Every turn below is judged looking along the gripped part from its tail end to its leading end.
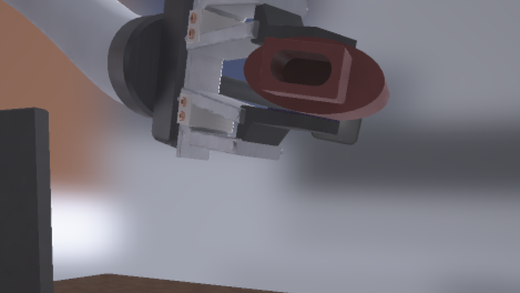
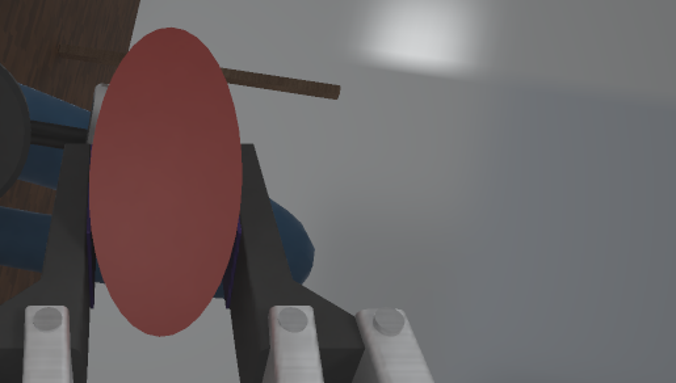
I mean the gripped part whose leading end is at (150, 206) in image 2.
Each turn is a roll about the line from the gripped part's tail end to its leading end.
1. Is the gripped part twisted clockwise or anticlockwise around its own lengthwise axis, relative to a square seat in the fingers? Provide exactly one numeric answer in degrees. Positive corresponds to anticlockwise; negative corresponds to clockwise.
-3
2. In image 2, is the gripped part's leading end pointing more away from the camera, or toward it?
away
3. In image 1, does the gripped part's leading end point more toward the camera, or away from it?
toward
